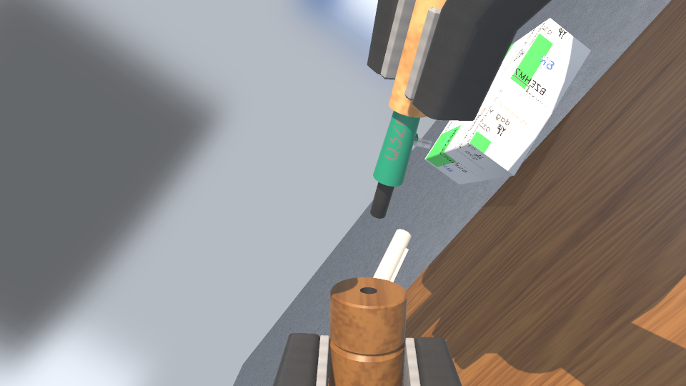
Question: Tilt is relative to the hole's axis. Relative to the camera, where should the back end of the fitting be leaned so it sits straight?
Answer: Away from the camera
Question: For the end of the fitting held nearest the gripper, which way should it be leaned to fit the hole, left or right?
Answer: left
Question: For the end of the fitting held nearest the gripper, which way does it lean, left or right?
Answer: right
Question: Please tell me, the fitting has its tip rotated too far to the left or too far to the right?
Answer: Too far to the left.
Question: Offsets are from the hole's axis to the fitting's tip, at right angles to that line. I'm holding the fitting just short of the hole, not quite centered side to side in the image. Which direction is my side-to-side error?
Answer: Rightward.
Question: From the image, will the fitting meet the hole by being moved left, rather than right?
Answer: Yes
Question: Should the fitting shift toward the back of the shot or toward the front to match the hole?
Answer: Toward the front
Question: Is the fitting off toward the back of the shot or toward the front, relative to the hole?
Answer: Toward the back
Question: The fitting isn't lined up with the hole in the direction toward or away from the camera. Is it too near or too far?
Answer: Too far
